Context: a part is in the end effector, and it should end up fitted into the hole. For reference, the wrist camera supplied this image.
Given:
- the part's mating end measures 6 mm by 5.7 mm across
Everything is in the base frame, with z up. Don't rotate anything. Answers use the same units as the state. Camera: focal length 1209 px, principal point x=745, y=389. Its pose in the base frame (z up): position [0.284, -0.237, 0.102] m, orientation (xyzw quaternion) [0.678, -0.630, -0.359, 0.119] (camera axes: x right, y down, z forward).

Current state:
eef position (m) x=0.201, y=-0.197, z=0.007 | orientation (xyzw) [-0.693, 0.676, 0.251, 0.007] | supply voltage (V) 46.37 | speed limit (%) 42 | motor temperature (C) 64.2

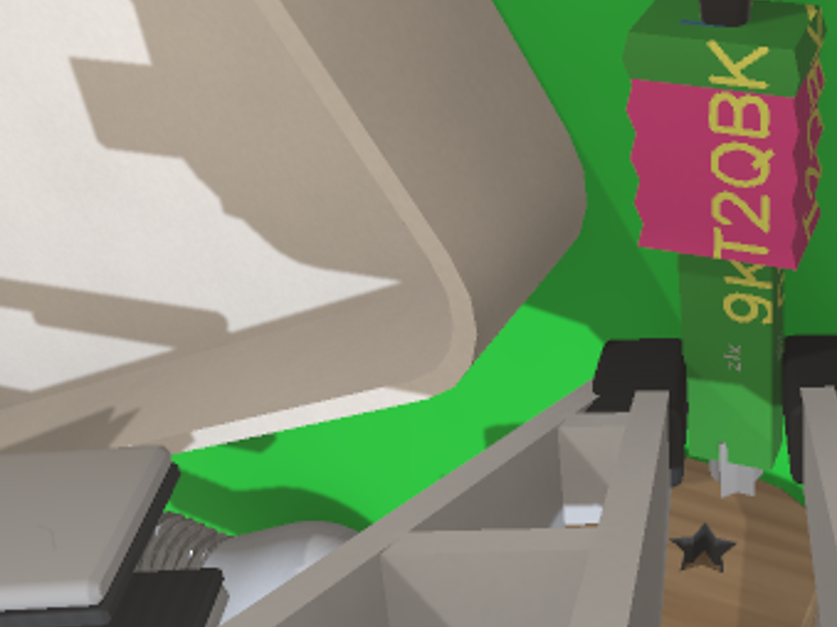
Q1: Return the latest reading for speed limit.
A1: 42%
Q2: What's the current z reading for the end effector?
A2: 0.007 m
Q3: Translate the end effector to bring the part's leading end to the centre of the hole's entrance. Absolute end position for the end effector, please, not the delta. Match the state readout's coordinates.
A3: x=0.194, y=-0.194, z=0.012
